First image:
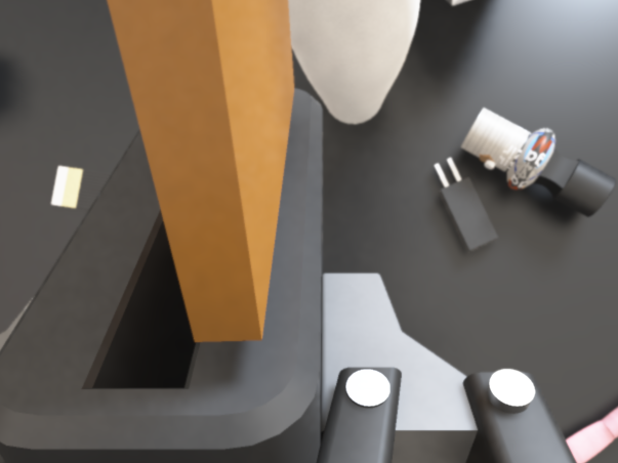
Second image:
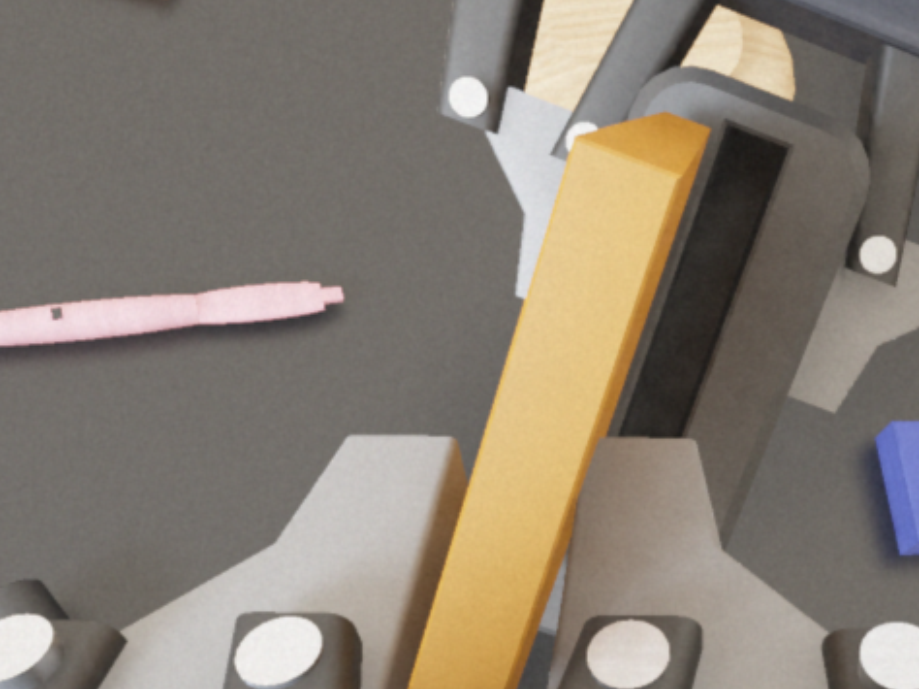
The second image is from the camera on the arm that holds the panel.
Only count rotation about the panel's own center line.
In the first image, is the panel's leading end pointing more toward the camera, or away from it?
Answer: Away
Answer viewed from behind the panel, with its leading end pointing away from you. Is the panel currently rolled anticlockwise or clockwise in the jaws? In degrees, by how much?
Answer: Clockwise, 20 deg
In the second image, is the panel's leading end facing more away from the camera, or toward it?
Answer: Away
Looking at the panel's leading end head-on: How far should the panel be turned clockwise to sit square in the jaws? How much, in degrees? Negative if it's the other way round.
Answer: +20
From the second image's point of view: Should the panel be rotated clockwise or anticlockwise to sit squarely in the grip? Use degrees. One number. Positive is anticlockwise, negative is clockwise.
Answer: +20
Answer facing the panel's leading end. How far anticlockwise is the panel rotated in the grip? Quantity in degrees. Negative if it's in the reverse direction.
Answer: +20
